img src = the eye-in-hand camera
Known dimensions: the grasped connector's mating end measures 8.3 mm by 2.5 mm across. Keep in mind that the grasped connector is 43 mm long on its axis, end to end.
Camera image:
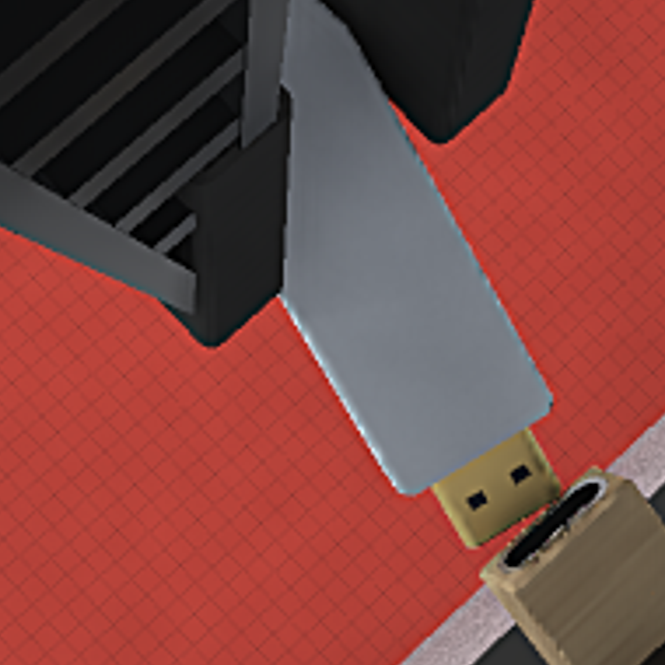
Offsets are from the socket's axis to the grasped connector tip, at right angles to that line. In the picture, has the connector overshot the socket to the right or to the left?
It has overshot to the left.

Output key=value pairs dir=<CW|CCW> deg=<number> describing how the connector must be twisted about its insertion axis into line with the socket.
dir=CCW deg=12.3

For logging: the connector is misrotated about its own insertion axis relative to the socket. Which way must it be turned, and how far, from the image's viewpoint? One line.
counterclockwise 12.3 degrees

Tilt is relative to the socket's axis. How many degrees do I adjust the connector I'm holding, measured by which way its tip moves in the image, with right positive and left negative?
6.6°

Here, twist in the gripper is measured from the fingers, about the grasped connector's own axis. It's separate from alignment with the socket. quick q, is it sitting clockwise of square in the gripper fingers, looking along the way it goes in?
yes

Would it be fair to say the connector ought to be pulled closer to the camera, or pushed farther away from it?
pulled
